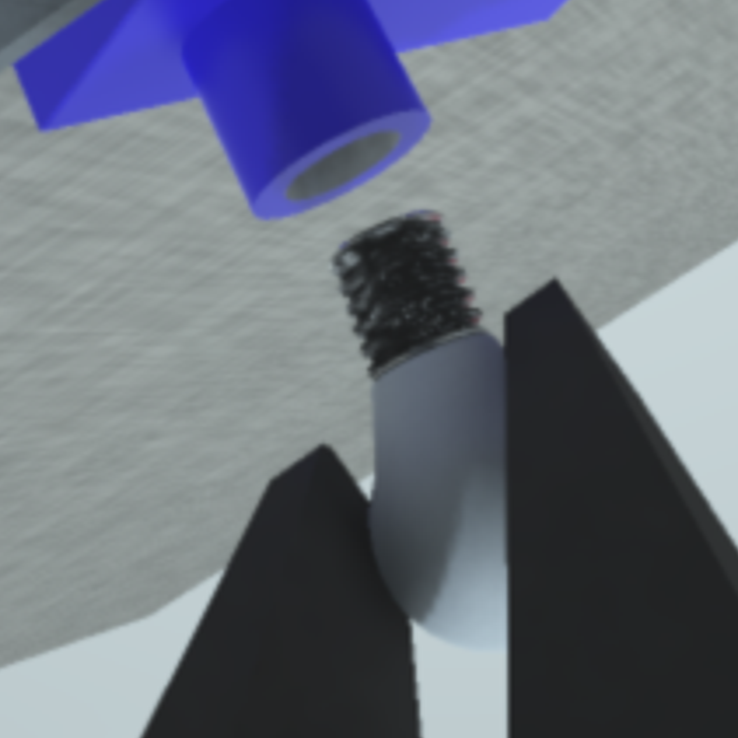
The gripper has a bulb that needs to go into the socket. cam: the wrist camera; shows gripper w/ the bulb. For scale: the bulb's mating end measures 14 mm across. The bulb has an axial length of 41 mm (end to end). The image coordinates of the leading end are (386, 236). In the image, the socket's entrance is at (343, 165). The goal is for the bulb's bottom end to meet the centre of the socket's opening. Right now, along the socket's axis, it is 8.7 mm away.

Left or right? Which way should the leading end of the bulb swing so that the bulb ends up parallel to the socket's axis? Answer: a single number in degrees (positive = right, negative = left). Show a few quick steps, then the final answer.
Leading end at (386, 236)
30 mm back along its center line: (492, 520)
If it were straight, that would be at (521, 505)
The difference has a component of 32.8 px left
At about 10.14 px/mm, that's 32.8 / 10.14 = 3.2 mm
Its back end leans asin(3.2 / 30) = 6° that way, so its leading end points right
=> -6
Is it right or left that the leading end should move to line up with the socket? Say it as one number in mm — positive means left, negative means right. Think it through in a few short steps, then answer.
Leading end at (386, 236), socket at (343, 165)
Gap along the axis ≈ 8.7 mm
Pushed straight in, it lands at (350, 166)
Its miss has a component of 6.1 px right
Scale that way ≈ 9.07 px/mm
Offset = 6.1 / 9.07 = 0.7 mm
=> 0.7
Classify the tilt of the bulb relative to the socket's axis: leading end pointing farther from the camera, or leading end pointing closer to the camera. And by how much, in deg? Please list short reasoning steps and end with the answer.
If it were straight, the bulb would be seen about 78° from end-on
It's seen about 76° from end-on
Its back end leans 78 - 76 = 2° closer to the camera, so its leading end points farther from the camera
=> Farther, 2 deg
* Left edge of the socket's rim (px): (285, 197)
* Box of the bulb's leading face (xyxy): [328, 208, 442, 264]
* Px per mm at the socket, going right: 9.1
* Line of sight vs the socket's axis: 75 deg
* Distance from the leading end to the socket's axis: 2.0 mm
